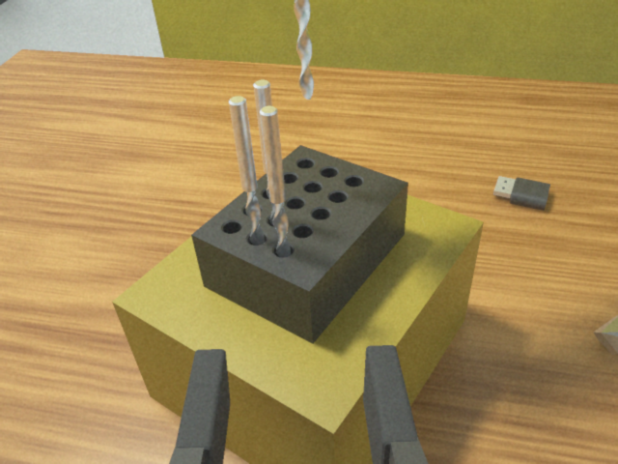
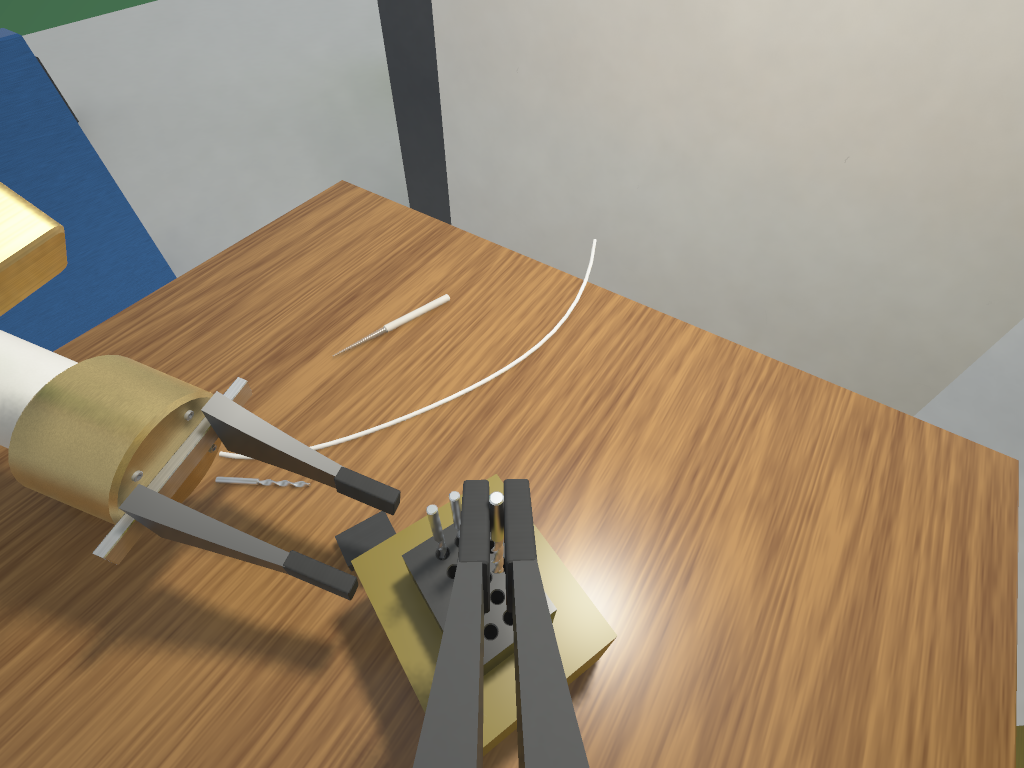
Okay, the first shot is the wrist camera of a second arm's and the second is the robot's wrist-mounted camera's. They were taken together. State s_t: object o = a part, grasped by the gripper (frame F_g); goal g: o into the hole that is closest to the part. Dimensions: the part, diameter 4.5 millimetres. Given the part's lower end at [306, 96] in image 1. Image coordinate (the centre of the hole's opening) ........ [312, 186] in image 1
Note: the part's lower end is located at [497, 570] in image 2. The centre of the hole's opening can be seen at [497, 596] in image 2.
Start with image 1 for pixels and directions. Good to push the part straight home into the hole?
Yes. It's lined up and straight, so push it straight in.
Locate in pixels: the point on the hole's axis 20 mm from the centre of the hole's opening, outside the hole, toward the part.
[309, 136]
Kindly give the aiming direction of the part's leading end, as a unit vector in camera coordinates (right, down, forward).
[0.04, 0.75, 0.66]
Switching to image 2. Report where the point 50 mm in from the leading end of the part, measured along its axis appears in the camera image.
[496, 517]
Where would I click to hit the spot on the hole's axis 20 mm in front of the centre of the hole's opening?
[497, 582]
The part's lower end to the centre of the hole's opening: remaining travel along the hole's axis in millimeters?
34.2 mm
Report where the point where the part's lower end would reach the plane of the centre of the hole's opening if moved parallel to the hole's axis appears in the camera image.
[498, 596]
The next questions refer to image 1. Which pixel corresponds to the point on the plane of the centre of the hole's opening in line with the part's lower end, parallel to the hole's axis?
[312, 186]
